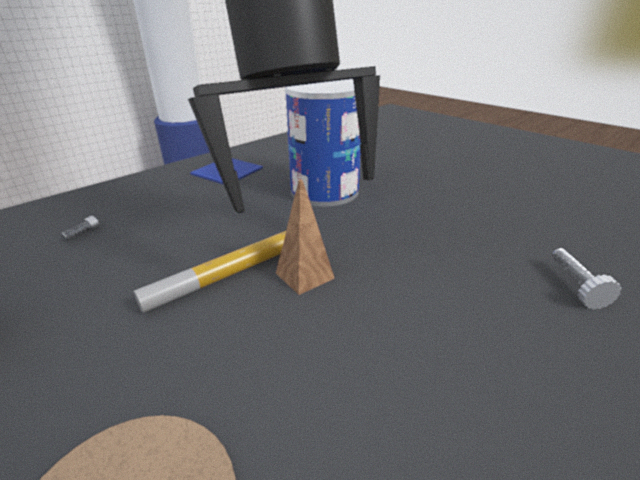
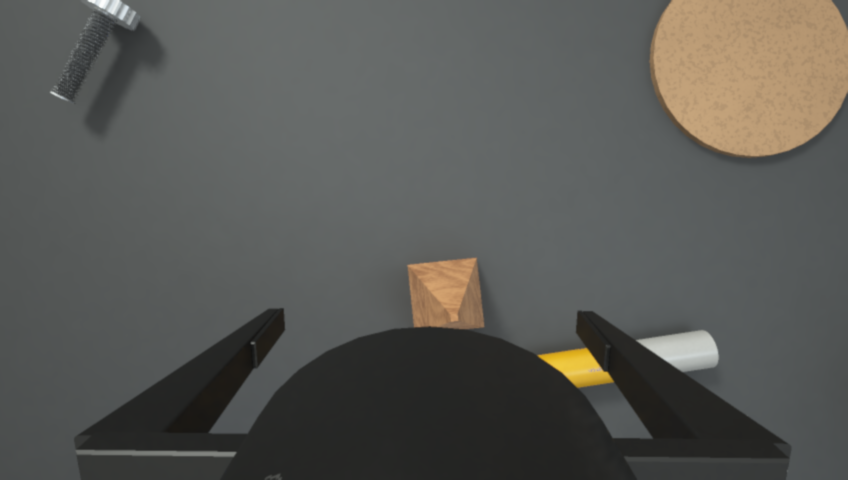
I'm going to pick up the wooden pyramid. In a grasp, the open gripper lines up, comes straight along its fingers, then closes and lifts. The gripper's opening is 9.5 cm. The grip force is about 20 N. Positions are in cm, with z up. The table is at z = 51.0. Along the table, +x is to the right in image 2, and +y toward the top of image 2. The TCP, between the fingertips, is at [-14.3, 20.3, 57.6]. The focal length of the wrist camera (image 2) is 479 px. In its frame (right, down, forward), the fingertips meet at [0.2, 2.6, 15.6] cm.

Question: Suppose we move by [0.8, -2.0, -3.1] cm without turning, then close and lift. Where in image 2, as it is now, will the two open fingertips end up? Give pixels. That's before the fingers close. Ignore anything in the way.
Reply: [328, 359] and [572, 362]

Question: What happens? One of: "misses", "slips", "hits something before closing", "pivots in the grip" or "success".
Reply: misses

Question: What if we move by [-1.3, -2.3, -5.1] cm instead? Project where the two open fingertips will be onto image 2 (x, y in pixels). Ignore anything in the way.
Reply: [291, 356] and [511, 358]

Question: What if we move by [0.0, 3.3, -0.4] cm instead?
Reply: [287, 218] and [570, 220]
